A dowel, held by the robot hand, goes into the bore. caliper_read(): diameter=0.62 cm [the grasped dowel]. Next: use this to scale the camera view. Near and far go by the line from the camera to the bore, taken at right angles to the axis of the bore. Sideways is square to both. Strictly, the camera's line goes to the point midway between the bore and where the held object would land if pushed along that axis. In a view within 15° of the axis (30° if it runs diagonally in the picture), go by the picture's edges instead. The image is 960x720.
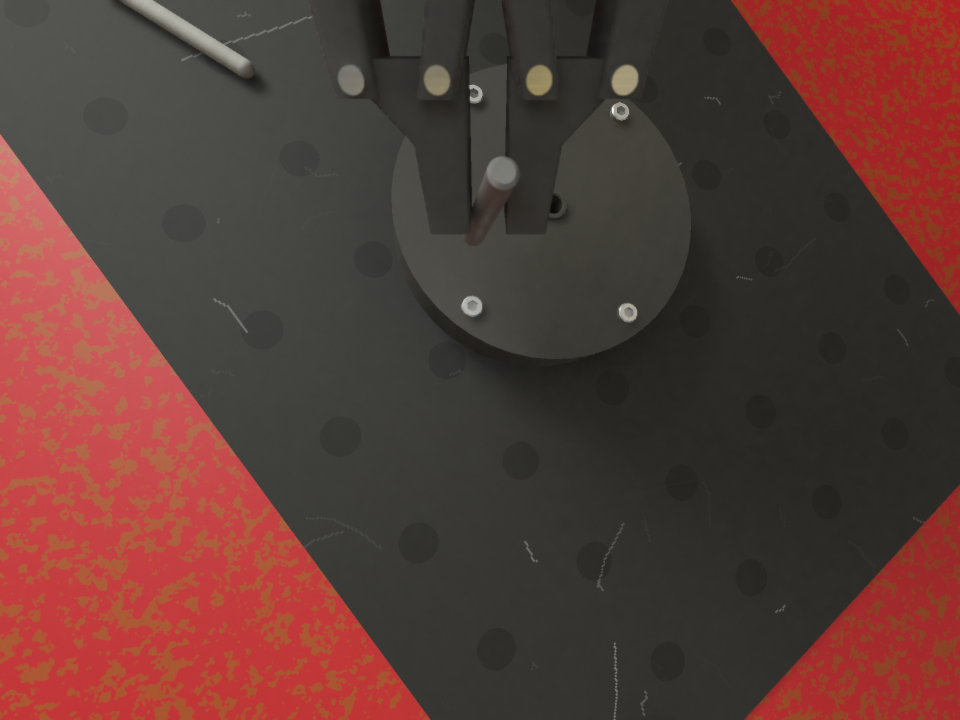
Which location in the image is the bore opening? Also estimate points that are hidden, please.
x=553, y=203
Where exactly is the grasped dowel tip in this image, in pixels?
x=473, y=235
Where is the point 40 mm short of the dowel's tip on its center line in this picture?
x=498, y=182
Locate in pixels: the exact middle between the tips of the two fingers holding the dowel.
x=488, y=221
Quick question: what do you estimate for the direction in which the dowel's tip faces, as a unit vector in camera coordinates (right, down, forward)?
[-0.16, -0.01, 0.99]
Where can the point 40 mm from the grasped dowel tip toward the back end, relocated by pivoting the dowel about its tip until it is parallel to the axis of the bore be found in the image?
x=500, y=156
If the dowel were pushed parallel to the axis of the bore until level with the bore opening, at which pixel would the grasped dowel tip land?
x=464, y=260
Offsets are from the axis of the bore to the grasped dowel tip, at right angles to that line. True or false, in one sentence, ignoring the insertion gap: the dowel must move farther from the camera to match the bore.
True, it must move farther from the camera.
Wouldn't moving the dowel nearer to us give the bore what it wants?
No
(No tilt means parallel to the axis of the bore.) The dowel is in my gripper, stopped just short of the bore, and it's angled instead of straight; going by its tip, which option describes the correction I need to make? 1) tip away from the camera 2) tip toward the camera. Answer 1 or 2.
2
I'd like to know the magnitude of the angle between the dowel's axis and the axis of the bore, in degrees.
7.5°
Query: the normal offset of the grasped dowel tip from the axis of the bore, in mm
37 mm
